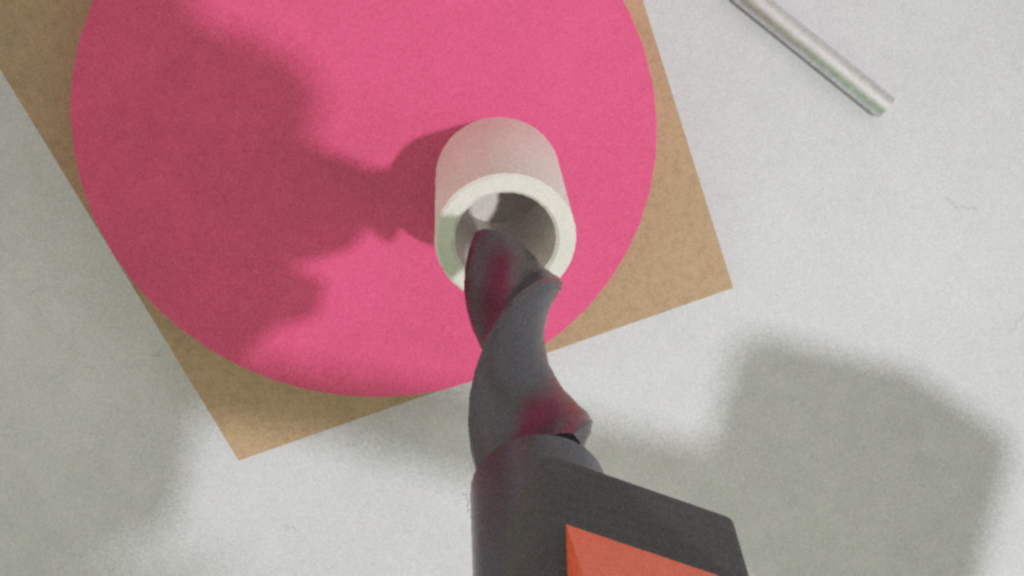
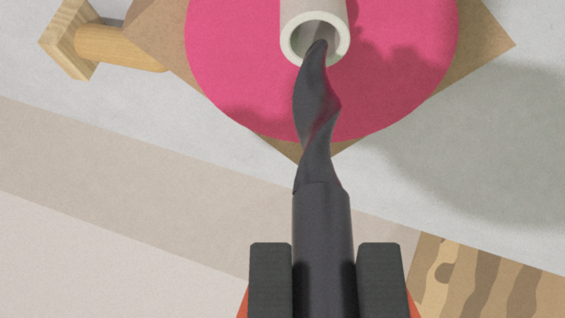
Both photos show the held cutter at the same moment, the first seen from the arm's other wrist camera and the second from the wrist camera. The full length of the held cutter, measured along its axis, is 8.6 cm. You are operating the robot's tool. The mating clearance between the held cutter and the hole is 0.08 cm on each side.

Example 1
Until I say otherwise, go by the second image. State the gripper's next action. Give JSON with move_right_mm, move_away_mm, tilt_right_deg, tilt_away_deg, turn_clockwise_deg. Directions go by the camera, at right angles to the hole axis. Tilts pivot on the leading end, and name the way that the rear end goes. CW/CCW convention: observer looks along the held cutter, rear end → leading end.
{"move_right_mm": 0.2, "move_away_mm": 0.2, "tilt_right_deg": 1, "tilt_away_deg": 0, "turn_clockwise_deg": 0}
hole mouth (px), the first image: (505, 240)
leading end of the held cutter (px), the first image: (510, 260)
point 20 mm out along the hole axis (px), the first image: (514, 311)
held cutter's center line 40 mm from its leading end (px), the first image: (531, 436)
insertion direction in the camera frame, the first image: [-0.05, -0.45, 0.89]
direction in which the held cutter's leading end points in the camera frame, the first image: [-0.05, -0.44, 0.90]
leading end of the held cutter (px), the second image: (315, 56)
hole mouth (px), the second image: (315, 42)
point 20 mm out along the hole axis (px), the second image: (318, 90)
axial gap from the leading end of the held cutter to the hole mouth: 6.6 mm
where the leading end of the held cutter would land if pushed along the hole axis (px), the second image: (314, 41)
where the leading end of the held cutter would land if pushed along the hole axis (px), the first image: (507, 239)
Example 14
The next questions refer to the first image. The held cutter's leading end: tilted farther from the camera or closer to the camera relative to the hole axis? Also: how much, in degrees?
farther, 1°
